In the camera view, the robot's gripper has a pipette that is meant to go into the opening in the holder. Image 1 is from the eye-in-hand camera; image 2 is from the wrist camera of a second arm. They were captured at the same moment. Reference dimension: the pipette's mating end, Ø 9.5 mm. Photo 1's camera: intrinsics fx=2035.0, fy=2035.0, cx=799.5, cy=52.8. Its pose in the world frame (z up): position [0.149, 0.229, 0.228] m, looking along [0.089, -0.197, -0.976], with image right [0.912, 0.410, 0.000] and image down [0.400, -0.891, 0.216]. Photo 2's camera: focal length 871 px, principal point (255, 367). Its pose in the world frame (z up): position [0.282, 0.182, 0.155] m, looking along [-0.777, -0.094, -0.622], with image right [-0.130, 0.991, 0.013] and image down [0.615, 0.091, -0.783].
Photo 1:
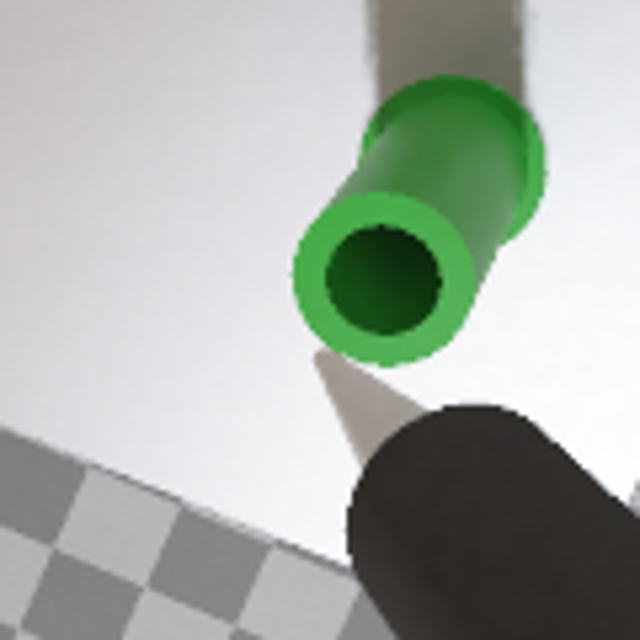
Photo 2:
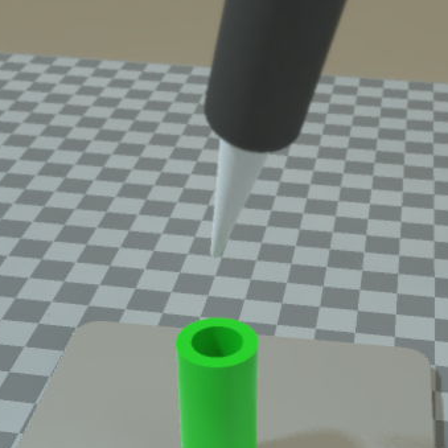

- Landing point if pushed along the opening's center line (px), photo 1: (374, 279)
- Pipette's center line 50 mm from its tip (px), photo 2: (268, 58)
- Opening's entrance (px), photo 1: (383, 280)
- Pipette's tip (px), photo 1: (324, 358)
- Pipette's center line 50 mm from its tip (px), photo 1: (514, 576)
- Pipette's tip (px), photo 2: (215, 253)
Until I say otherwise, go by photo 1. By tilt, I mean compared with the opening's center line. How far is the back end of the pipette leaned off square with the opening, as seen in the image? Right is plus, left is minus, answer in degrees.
26°
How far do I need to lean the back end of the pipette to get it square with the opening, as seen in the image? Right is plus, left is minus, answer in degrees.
-26°
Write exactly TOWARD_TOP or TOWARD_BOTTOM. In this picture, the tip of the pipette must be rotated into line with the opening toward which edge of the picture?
TOWARD_TOP
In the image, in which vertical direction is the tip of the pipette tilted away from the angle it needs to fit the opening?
Down
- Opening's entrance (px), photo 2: (217, 341)
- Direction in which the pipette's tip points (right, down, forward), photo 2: [-0.19, 0.44, 0.87]
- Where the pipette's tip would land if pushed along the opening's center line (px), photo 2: (216, 339)
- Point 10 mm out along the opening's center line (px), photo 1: (361, 317)
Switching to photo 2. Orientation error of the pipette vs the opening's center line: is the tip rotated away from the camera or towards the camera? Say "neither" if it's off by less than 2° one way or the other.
Away
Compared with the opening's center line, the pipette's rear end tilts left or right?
Right
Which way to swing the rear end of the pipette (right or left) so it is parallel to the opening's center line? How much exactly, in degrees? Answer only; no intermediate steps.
Left, 9°
